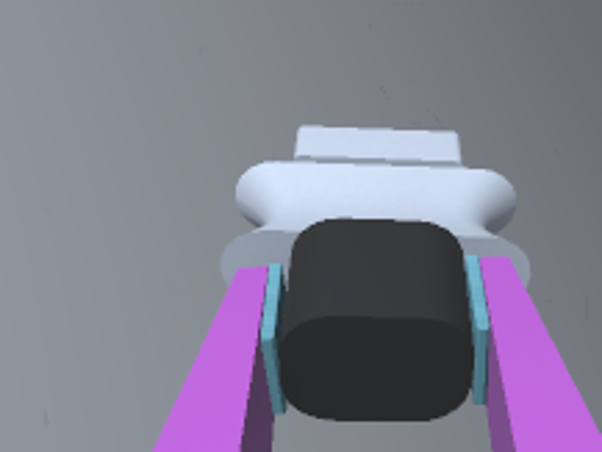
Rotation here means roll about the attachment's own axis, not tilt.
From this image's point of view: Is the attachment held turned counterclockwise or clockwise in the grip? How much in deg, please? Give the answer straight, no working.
Clockwise, 4 deg

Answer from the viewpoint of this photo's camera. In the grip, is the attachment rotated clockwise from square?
Yes

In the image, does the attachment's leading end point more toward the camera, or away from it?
Away

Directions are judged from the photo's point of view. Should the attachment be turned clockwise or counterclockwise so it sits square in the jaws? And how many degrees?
Counterclockwise, 4 deg

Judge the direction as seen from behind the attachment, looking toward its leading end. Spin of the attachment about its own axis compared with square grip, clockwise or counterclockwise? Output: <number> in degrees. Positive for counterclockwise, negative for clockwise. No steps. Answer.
-4
